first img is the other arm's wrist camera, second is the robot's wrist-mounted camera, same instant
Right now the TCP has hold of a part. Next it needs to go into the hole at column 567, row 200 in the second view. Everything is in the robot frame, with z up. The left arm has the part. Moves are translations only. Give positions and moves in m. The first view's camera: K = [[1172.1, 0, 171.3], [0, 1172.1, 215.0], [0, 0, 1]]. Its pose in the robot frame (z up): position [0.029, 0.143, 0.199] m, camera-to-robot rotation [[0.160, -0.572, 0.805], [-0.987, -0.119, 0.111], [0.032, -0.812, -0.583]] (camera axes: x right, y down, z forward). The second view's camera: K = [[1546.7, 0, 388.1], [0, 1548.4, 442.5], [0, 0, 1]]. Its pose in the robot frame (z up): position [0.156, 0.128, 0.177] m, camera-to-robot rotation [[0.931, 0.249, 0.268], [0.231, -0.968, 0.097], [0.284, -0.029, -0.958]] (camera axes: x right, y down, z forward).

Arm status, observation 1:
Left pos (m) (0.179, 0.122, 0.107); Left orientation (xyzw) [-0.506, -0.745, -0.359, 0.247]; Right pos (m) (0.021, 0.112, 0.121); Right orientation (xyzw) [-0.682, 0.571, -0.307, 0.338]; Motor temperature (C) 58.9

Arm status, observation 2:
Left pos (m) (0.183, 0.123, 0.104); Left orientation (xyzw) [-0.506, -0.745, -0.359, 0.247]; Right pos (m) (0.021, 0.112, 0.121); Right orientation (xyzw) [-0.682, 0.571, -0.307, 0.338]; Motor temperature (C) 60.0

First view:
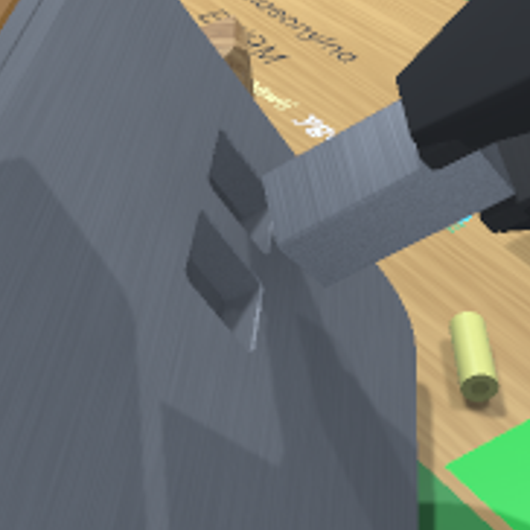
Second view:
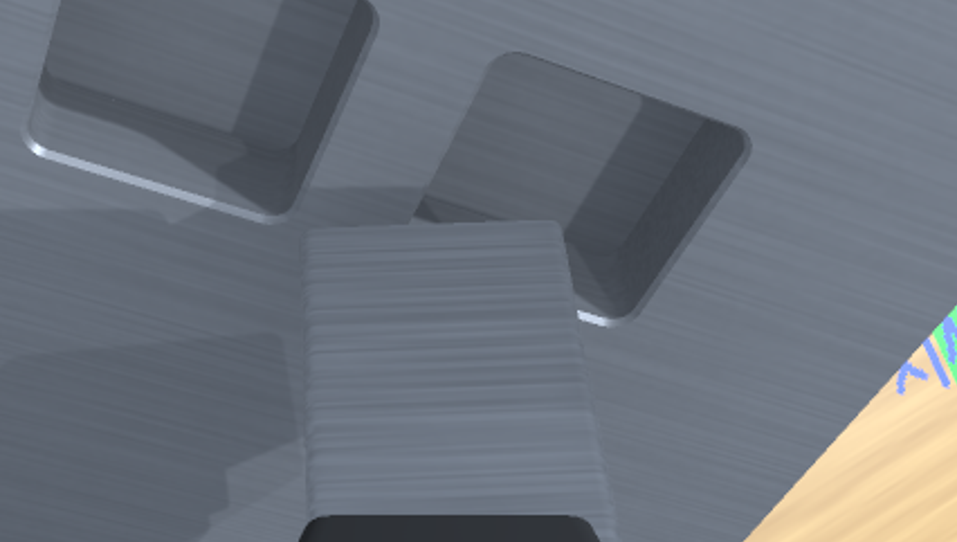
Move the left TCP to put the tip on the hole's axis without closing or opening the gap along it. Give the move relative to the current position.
(0.006, 0.005, 0.006)

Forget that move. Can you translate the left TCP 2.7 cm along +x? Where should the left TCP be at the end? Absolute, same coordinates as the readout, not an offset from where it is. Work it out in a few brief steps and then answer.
Now at (0.183, 0.123, 0.104)
Move by (0.027, 0.000, 0.000)
x: 0.183 + 0.027 = 0.210
y: 0.123 + 0.000 = 0.123
z: 0.104 + 0.000 = 0.104
Final answer: (0.210, 0.123, 0.104)

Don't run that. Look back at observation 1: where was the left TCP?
(0.179, 0.122, 0.107)
